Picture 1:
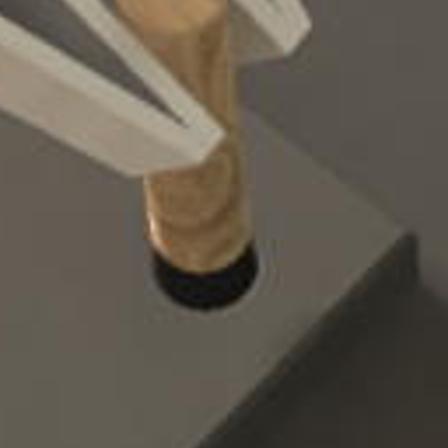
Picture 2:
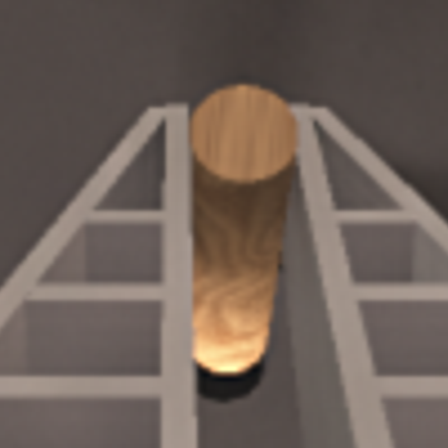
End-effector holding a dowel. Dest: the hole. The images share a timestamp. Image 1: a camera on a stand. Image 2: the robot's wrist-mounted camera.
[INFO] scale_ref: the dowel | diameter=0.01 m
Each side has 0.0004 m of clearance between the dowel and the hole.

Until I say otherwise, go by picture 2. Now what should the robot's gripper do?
It's lined up and straight, so slide it straight in.
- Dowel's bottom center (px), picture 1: (201, 227)
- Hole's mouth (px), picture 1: (206, 263)
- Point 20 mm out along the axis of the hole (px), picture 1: (195, 175)
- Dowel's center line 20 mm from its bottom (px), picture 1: (188, 136)
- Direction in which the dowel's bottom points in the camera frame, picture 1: [0.01, 0.32, 0.95]
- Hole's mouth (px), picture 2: (222, 359)
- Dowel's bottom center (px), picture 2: (226, 333)
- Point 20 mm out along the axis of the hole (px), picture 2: (227, 298)
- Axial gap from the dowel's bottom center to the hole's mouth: 8.8 mm
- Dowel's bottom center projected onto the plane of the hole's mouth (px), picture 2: (224, 358)
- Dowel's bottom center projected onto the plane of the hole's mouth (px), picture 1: (206, 265)
